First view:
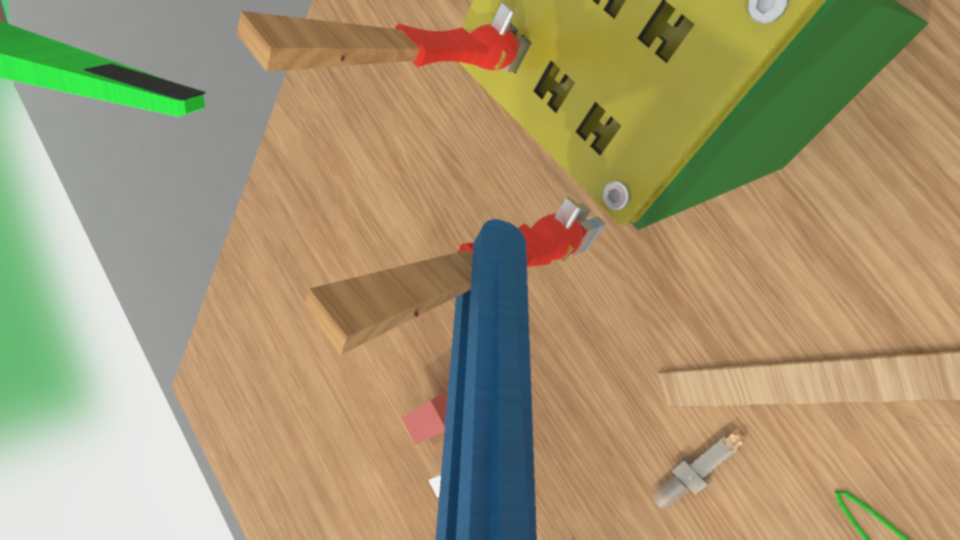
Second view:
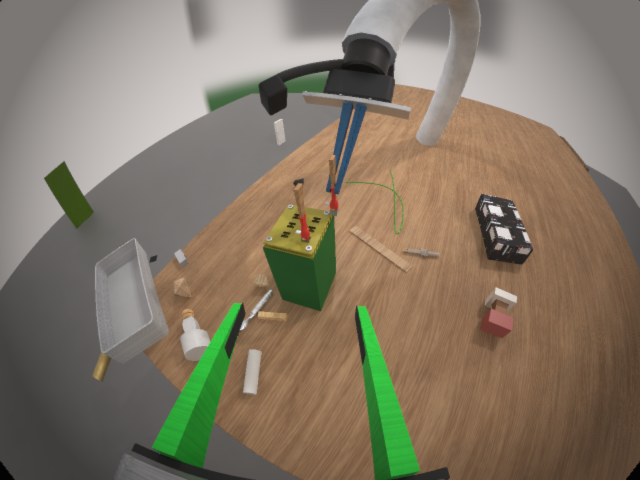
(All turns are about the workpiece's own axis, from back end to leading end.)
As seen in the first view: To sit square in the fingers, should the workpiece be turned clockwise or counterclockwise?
Clockwise
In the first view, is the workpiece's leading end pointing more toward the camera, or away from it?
Away
